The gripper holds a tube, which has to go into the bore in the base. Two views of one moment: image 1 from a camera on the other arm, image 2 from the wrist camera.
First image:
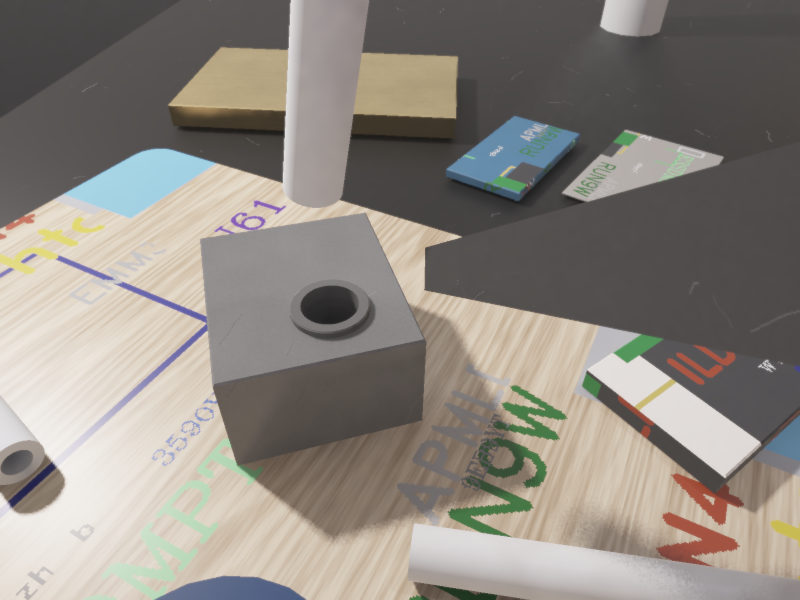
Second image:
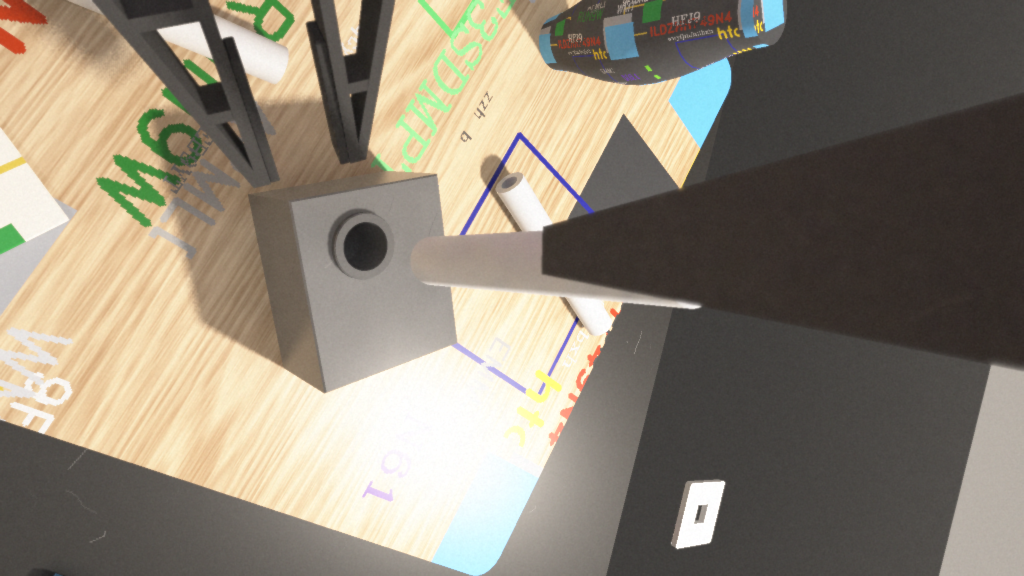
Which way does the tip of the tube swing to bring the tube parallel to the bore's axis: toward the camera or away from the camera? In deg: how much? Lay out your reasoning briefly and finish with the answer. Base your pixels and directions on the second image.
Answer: If it were straight, the tube would be seen about 35° from end-on
It's seen about 25° from end-on
Its back end leans 35 - 25 = 10° toward the camera, so its tip points away from the camera
Answer: Toward, 10°
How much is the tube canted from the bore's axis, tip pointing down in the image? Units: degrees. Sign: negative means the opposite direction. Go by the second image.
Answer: 5
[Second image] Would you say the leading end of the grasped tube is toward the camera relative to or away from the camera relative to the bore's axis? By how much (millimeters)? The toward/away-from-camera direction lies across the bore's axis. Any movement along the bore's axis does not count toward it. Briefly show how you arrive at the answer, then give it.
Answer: The second image: tip at (432, 260), bore at (366, 246)
The first image: tip at (312, 188), bore at (329, 304)
Let g be the gap along the axis, d the offset away from the second image's camera, and s the offset downward in the second image
s ≈ -0.4 mm
In the second image it looks 19.9 mm out along the axis: 0.49 g + 0.87 d = 19.9
In the first image it looks 28.4 mm out along the axis: 0.75 g + 0.18 d + 0.64 s = 28.4
Solving: g = 37.8 mm, d = 1.6 mm
Answer: Away, 1.6 mm
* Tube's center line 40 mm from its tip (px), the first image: (327, 24)
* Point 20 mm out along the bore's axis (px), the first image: (324, 247)
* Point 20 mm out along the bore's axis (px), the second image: (396, 253)
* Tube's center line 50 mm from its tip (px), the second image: (523, 262)
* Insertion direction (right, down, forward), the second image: [-0.66, -0.16, 0.74]
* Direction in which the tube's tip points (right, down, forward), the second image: [-0.53, -0.04, 0.85]
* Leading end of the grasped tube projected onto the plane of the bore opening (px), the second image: (369, 246)
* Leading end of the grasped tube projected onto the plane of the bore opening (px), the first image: (324, 304)
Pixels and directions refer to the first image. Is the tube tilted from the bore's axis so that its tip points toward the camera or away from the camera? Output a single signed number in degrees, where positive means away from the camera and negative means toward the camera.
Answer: 8
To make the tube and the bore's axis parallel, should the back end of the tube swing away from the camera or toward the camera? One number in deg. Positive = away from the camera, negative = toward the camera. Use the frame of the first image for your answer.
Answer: 8
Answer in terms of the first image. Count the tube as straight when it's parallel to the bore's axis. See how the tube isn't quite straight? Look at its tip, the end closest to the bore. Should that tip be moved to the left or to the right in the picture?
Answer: Right
